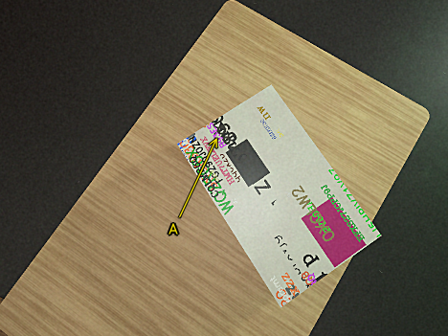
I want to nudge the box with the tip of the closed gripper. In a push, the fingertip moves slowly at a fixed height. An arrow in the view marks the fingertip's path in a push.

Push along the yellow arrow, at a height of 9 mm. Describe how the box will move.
It slides, and turns clockwise by about 30° (seen from above).
